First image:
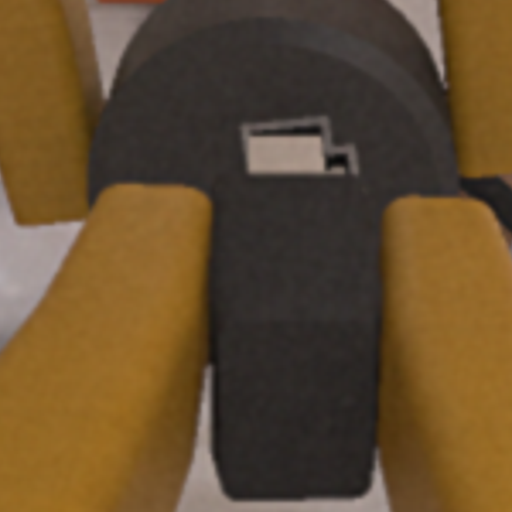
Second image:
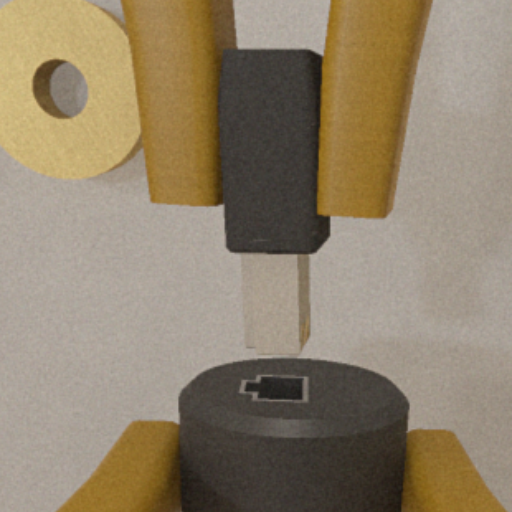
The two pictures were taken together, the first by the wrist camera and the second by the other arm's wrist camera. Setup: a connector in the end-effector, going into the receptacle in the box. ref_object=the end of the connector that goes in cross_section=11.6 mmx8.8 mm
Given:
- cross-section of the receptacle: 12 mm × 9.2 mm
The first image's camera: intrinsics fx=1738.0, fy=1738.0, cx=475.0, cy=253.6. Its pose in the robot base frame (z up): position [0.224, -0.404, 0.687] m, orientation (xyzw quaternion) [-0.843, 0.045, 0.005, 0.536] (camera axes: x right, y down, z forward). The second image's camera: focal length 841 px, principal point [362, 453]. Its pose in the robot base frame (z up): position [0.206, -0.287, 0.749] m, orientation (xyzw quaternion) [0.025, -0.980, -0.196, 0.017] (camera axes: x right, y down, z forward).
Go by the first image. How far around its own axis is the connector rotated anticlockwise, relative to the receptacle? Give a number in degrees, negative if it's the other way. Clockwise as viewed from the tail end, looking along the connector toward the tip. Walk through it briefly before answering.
Across its tip, its midline runs from [237, 193] to [332, 193]
Matched to the receptacle, that would run from [238, 199] to [331, 187]
So it's rolled about 8° clockwise
Final answer: -8
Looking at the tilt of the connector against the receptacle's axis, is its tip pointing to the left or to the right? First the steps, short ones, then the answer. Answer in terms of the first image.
Tip at [285, 193]
30 mm back along its center line: [293, 345]
If it were straight, that would be at [274, 347]
The difference has a component of 18.8 px to the right
At about 12.81 px/mm, that's 18.8 / 12.81 = 1.5 mm
Its tail end leans asin(1.5 / 30) = 3° that way, so its tip points to the left
Final answer: Left
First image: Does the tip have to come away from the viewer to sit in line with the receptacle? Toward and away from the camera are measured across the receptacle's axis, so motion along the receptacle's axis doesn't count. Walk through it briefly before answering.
The first image: tip at [285, 193], receptacle at [293, 184]
The second image: tip at [284, 345], receptacle at [281, 388]
Let g be the gap along the axis, d the offset away from the first image's camera, and s the offset to the right in the first image
s ≈ -0.8 mm
In the first image it looks 0.9 mm out along the axis: 0.4 g + 0.92 d + 0.01 s = 0.9
In the second image it looks 6.5 mm out along the axis: 0.95 g + 0.29 d + 0.06 s = 6.5
Solving: g = 7.6 mm, d = -2.3 mm
Final answer: Yes
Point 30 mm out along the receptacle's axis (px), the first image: [285, 328]
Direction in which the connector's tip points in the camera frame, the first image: [-0.12, -0.43, 0.90]
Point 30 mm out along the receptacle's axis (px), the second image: [285, 191]
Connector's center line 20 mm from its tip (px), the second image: [279, 210]
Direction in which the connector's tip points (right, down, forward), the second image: [-0.01, 0.93, 0.37]
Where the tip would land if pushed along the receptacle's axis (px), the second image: [282, 392]
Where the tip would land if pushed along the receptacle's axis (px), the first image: [287, 162]
